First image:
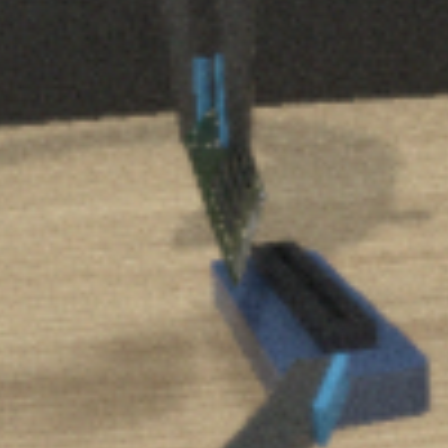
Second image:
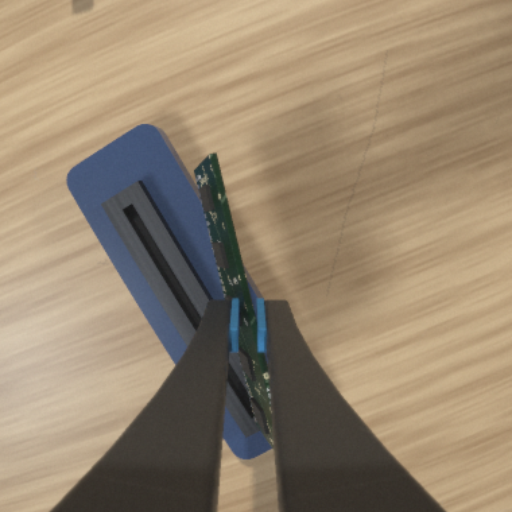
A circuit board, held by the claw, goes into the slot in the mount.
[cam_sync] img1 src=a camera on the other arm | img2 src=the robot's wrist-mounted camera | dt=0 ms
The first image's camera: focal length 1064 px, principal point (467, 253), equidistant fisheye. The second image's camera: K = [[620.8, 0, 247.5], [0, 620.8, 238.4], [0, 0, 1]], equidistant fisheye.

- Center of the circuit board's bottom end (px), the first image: (252, 237)
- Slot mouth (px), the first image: (305, 278)
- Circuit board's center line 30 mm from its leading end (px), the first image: (215, 127)
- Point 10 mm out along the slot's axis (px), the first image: (303, 241)
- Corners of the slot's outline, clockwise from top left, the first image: (269, 246), (281, 244), (352, 319), (337, 321)
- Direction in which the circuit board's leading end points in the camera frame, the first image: [0.25, 0.91, 0.33]
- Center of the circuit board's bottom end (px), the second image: (227, 300)
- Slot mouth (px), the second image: (192, 314)
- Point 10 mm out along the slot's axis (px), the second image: (188, 323)
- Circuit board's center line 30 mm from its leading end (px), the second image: (248, 314)
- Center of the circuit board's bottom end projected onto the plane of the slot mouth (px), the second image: (231, 290)
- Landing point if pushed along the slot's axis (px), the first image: (255, 285)
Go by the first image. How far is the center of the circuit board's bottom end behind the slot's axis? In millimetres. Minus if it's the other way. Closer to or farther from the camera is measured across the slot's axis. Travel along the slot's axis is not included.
-3
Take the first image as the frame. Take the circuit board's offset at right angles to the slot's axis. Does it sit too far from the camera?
No.
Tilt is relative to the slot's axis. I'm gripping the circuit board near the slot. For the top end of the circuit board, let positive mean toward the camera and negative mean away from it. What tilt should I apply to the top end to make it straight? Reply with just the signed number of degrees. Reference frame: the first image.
-2
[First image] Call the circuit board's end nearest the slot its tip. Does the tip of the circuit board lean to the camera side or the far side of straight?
It leans to the far side, by 2°.
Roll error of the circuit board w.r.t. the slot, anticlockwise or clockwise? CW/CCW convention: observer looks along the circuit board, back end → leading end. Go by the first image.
Clockwise
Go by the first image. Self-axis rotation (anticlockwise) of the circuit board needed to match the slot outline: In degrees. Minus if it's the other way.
+17
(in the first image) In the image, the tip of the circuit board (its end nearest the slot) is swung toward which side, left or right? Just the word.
right
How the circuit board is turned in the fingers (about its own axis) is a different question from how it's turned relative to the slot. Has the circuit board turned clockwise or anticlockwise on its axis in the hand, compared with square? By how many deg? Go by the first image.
Anticlockwise, 14 degrees
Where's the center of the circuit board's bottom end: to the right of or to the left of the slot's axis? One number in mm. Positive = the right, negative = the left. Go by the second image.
+11
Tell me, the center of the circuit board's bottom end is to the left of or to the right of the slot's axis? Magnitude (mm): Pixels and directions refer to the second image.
Right, 11 mm
